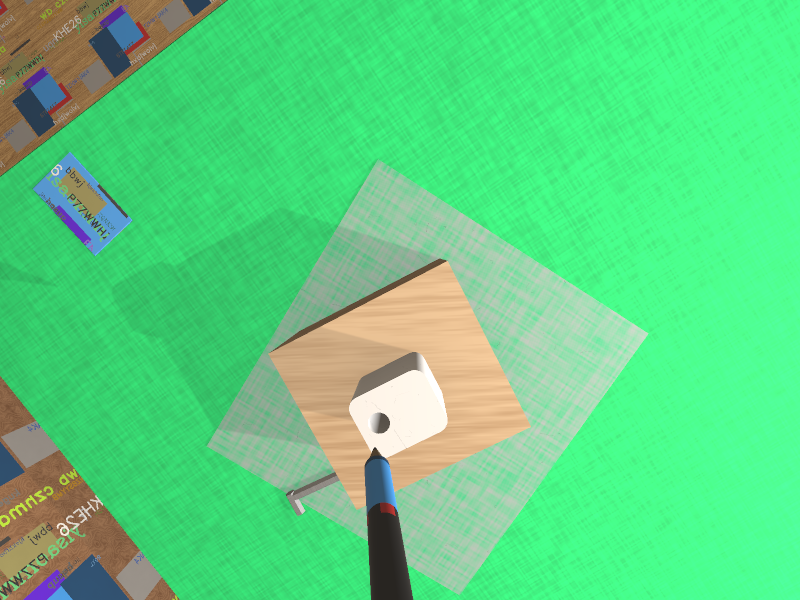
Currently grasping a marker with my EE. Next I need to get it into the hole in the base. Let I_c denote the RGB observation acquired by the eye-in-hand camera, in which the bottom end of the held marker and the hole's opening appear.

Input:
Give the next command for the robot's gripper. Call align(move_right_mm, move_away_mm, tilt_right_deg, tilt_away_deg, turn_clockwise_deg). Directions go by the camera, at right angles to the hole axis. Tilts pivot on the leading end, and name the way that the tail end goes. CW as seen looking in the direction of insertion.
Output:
align(-0.4, 0.2, -7, 3, 0)

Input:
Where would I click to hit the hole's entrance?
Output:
(378,423)

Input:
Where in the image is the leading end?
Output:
(374,448)

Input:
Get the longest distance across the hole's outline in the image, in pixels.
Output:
22

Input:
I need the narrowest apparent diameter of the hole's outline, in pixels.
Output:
21

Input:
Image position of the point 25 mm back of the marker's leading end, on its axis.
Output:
(377,470)

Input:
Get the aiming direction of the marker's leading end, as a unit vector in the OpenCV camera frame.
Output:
[-0.11, -0.10, 0.99]

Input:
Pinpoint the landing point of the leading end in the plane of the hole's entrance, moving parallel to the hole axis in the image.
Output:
(379,422)

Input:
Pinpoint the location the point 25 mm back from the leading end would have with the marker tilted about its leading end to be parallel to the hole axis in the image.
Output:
(370,472)
